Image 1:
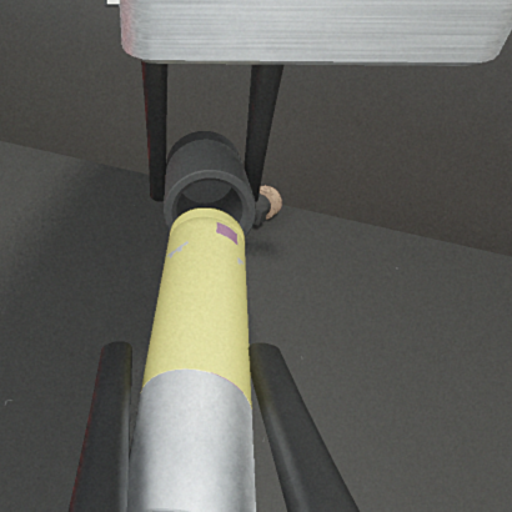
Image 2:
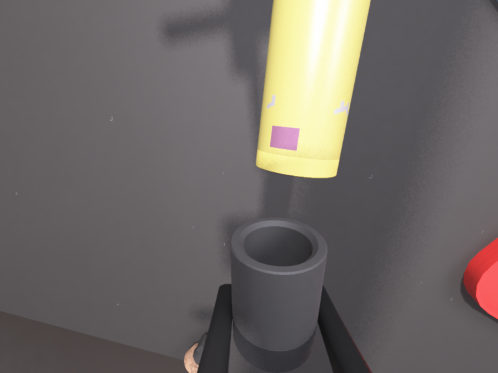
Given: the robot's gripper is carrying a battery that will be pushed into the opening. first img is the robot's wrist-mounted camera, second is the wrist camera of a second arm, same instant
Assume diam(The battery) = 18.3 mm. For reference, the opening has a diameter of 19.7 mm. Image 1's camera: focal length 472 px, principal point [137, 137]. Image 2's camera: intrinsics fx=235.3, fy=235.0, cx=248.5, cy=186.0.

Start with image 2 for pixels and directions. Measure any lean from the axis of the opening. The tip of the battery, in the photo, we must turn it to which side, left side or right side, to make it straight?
right
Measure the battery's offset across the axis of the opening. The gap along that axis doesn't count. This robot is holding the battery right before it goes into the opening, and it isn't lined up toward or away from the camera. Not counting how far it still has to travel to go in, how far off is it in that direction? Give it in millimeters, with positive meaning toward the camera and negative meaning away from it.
+4.3 mm
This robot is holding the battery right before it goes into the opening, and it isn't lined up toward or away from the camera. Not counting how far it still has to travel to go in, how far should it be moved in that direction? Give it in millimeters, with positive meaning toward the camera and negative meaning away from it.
-4.3 mm
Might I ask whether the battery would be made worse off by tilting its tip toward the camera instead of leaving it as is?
Yes
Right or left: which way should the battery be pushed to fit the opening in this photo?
It should be pushed to the left.
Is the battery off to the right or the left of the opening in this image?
The right
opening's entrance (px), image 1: [209, 212]
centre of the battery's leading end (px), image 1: [206, 238]
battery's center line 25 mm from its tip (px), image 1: [201, 314]
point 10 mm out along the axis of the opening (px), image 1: [212, 229]
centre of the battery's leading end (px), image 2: [294, 169]
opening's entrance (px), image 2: [277, 239]
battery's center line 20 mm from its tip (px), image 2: [308, 77]
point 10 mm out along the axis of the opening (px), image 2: [279, 208]
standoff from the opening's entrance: 22.3 mm
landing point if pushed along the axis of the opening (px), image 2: [288, 250]
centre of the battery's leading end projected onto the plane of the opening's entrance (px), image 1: [202, 197]
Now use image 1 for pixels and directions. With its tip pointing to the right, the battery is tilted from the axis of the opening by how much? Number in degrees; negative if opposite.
7
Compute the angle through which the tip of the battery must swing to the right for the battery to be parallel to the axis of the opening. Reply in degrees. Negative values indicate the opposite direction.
-7
